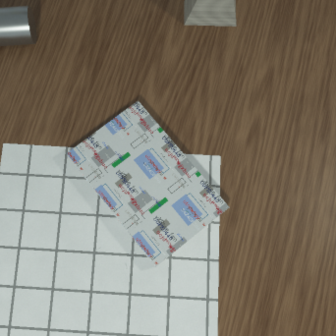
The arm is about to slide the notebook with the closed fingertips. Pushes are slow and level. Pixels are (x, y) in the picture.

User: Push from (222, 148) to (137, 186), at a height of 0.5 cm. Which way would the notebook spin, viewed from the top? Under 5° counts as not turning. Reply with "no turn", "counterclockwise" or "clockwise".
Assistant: no turn
